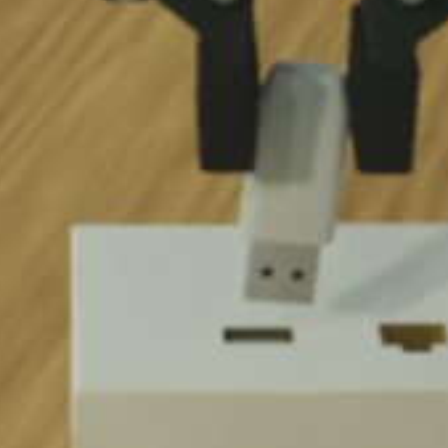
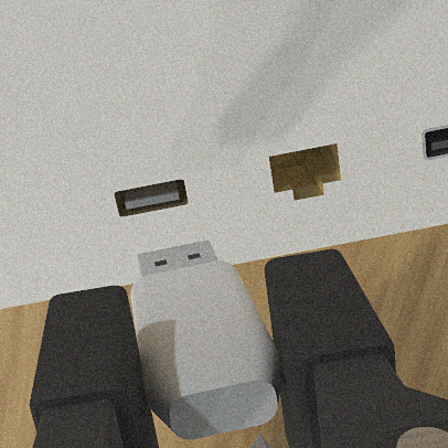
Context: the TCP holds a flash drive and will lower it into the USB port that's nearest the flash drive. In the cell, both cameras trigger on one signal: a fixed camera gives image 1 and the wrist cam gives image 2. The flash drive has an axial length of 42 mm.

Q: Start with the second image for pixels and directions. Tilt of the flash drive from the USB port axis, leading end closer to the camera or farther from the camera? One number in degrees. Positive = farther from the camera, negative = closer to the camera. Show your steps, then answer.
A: Leading end at [175, 259]
30 mm back along its center line: [205, 351]
If it were straight, that would be at [189, 375]
The difference has a component of 20.8 px closer to the camera
At about 6.73 px/mm, that's 20.8 / 6.73 = 3.1 mm
Its rear end leans asin(3.1 / 30) = 6° that way, so its leading end points farther from the camera
Final answer: 6

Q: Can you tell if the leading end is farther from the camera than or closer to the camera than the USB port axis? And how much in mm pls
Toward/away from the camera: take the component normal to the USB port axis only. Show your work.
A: The second image: leading end at [175, 259], USB port at [151, 198]
The first image: leading end at [277, 297], USB port at [258, 335]
Let g be the gap along the axis, d the offset away from the second image's camera, and s the offset to the right in the second image
s ≈ 3.0 mm
In the second image it looks 10.2 mm out along the axis: 0.41 g + 0.91 d - 0.03 s = 10.2
In the first image it looks 6.6 mm out along the axis: 0.84 g - 0.54 d = 6.6
Solving: g = 11.7 mm, d = 6.0 mm
Final answer: farther, 6.0 mm

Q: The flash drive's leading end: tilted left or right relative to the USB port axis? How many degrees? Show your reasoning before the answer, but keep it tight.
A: Leading end at [175, 259]
30 mm back along its center line: [205, 351]
If it were straight, that would be at [189, 375]
The difference has a component of 17.5 px right
At about 8.04 px/mm, that's 17.5 / 8.04 = 2.2 mm
Its rear end leans asin(2.2 / 30) = 4° that way, so its leading end points left
Final answer: left, 4 deg

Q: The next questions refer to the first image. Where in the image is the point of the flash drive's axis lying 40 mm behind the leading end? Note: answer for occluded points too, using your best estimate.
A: [306, 81]

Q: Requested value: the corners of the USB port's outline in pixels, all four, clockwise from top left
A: [222, 327], [292, 327], [294, 342], [223, 343]

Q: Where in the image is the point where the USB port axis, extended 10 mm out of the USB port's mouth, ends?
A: [260, 287]

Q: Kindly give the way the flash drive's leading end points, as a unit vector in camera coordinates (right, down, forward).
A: [-0.08, 0.89, 0.45]

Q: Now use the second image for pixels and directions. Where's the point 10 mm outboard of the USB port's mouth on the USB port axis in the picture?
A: [153, 222]

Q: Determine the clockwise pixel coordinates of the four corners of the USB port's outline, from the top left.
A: [113, 192], [183, 178], [188, 204], [119, 217]

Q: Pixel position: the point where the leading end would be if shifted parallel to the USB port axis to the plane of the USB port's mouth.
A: [171, 227]

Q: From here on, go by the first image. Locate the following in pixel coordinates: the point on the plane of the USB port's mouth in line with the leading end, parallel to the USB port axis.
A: [274, 354]

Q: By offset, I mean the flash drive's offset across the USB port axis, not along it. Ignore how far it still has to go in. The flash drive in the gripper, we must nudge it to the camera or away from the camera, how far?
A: Away from the camera, 6.0 mm.

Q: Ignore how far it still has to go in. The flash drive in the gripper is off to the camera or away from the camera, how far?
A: To the camera, 6.0 mm.
